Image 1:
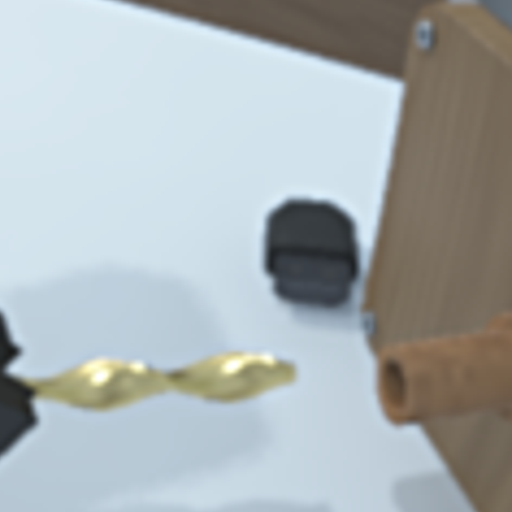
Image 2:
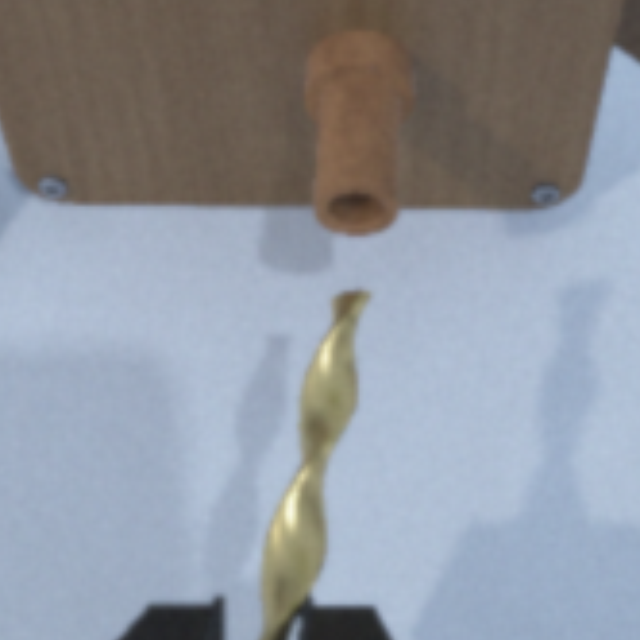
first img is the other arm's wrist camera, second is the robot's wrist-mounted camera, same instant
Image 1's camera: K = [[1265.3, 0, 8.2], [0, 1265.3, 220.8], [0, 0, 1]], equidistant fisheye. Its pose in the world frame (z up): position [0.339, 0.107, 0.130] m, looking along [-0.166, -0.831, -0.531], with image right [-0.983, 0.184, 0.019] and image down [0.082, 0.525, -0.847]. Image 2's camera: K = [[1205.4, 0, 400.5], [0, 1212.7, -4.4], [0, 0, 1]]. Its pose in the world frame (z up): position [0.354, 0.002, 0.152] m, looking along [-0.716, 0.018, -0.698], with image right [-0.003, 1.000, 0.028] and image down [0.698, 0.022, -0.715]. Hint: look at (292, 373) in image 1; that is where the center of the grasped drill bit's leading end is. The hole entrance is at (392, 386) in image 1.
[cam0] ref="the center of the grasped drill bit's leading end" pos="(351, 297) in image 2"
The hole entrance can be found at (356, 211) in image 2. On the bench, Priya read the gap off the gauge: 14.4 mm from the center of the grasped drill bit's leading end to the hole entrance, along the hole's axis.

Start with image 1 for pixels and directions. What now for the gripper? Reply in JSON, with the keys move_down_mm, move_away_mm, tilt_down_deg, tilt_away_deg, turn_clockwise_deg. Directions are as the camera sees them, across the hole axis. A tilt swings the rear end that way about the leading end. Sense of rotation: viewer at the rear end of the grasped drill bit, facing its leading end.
{"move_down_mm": 3.3, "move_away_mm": 2.6, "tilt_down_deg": 4, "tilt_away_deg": -11, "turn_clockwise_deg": 0}

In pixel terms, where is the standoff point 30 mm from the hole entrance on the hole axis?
(165, 418)

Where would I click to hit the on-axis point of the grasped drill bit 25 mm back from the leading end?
(83, 387)

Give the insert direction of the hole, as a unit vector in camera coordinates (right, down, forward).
[0.98, -0.09, 0.17]

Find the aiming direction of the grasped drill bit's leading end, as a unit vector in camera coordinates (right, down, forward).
[1.00, -0.06, -0.02]

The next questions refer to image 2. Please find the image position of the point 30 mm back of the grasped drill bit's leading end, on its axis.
(286, 589)

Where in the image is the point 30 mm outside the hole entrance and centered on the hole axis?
(349, 454)

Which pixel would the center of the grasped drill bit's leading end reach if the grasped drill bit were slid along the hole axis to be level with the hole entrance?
(354, 190)

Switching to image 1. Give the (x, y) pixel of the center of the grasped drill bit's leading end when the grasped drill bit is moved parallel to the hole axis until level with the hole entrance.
(398, 358)
